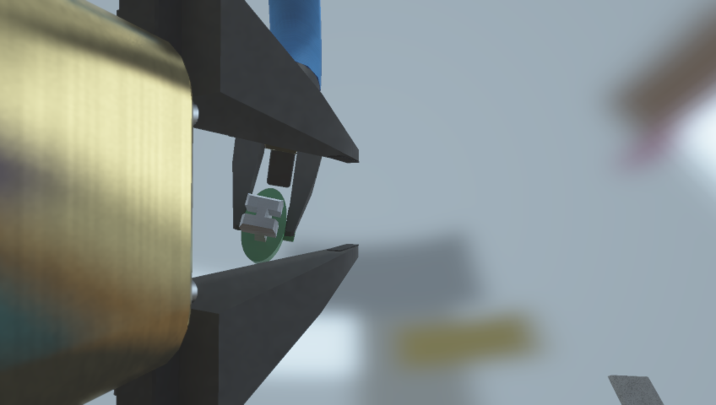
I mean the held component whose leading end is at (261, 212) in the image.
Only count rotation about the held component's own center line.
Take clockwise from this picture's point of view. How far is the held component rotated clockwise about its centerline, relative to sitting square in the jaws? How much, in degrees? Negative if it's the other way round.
4
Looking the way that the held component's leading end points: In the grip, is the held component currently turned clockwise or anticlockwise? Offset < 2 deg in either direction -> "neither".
anticlockwise
